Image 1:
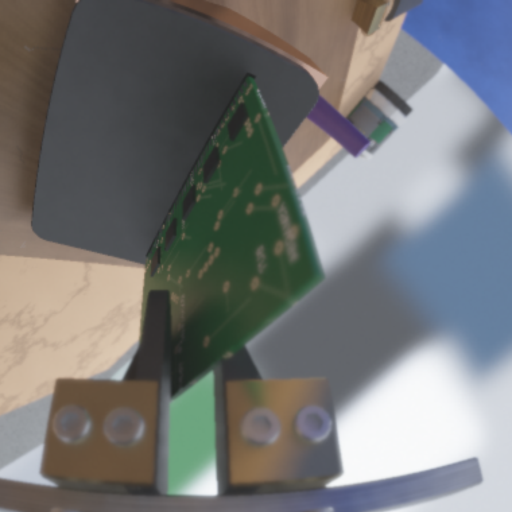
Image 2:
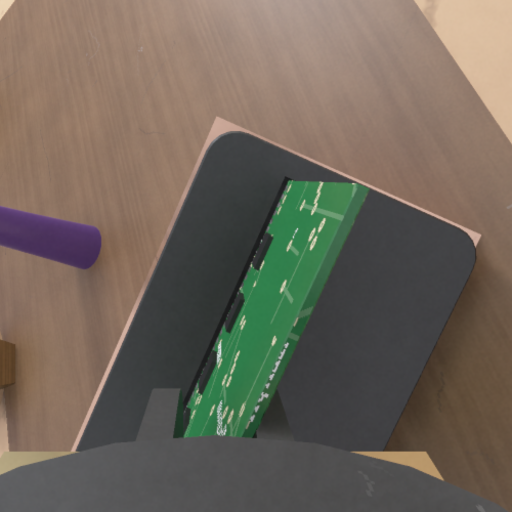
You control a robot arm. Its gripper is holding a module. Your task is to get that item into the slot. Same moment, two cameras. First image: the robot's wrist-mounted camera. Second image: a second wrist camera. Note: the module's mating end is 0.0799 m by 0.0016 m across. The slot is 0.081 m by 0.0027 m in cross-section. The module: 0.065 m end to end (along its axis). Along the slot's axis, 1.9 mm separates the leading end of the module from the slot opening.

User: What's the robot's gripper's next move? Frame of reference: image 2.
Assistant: It's lined up and straight, so push it straight in.
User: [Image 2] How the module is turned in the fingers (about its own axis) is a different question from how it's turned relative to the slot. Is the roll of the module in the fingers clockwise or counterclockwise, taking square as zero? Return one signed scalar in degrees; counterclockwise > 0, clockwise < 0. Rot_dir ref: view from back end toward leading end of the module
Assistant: -24
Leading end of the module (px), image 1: x=187, y=184
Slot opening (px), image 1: x=188, y=181
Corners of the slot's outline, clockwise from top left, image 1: x=245, y=74, x=255, y=78, x=152, y=257, x=145, y=255
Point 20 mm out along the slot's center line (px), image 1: x=188, y=223
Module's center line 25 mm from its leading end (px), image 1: x=187, y=240
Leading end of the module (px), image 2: x=220, y=339
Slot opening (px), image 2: x=219, y=335
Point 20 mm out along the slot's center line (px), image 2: x=219, y=362
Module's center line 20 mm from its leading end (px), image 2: x=220, y=367
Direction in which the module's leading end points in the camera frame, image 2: [0.01, -0.10, 1.00]
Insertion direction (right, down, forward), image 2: [0.00, -0.10, 0.99]
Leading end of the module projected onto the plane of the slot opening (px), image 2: x=220, y=337
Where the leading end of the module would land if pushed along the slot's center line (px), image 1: x=187, y=180
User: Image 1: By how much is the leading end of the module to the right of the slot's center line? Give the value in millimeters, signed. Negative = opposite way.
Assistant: -0.3
